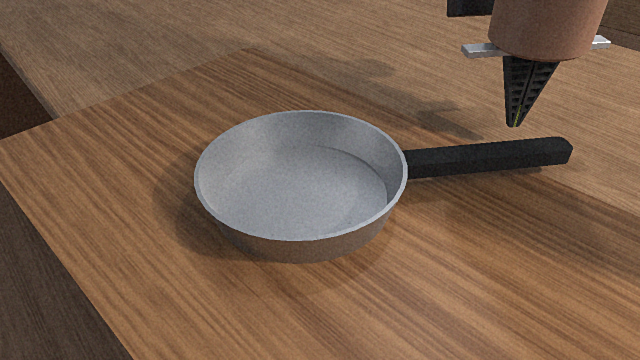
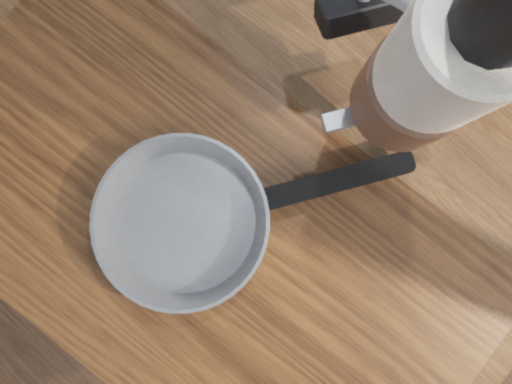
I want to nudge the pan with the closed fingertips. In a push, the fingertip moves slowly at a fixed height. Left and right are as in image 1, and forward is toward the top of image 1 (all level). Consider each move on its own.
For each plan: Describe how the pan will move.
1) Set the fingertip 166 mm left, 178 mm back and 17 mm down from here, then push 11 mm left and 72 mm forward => It slides along with almost no turn.
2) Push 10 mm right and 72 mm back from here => It slides, and turns clockwise by about 15° (seen from above).
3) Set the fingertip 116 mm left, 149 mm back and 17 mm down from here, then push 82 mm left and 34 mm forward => It slides, and turns clockwise by about 30° (seen from above).
